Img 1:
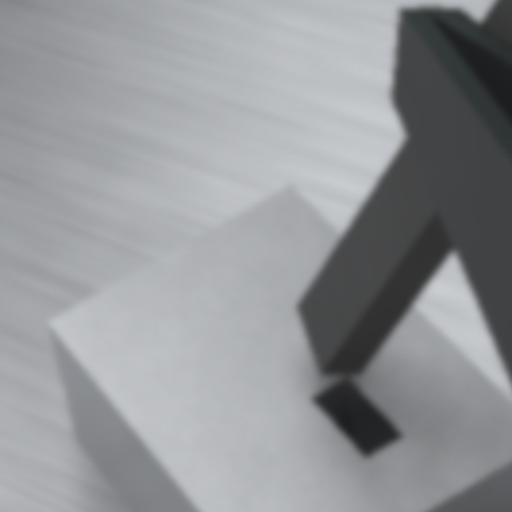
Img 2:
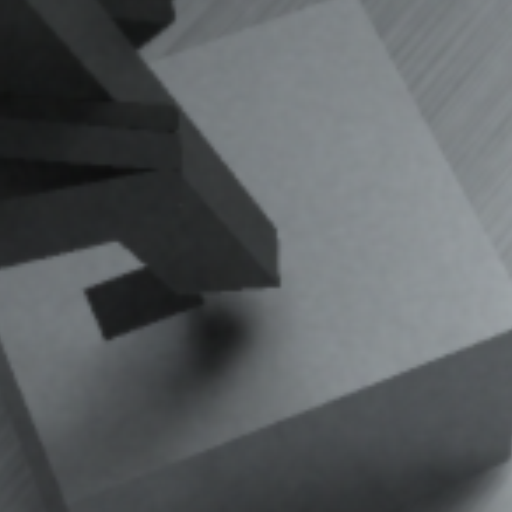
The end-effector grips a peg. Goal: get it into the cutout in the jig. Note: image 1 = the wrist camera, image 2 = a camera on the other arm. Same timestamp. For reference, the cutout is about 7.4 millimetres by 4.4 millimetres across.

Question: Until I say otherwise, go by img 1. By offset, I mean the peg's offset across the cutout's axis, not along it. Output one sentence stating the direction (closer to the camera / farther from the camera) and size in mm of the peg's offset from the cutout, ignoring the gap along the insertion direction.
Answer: The peg is 6 mm farther from the camera.
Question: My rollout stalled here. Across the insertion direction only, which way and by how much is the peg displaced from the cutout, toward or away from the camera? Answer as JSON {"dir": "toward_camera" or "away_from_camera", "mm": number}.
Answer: {"dir": "away_from_camera", "mm": 6}
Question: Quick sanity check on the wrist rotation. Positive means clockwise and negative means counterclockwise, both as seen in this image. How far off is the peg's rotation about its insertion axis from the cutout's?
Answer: 22°
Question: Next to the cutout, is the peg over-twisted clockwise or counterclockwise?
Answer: clockwise
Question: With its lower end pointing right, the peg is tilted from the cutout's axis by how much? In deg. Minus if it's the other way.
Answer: -19
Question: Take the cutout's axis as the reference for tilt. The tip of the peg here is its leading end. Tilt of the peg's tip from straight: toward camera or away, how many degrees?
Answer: Away, 5°
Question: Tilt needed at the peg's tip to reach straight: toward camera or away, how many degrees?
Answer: Toward, 5°
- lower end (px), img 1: [327, 341]
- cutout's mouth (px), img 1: [356, 416]
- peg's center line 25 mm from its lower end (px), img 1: [415, 214]
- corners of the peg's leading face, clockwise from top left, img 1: [294, 307], [335, 307], [360, 376], [318, 376]
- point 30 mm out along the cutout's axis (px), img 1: [339, 228]
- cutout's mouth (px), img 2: [144, 296]
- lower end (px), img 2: [228, 263]
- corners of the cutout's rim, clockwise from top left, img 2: [82, 289], [182, 252], [205, 303], [104, 341]
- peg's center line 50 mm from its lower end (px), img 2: [40, 64]
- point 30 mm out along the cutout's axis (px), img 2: [112, 53]
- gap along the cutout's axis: 4 mm
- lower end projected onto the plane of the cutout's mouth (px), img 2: [230, 288]
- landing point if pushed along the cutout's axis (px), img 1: [329, 362]
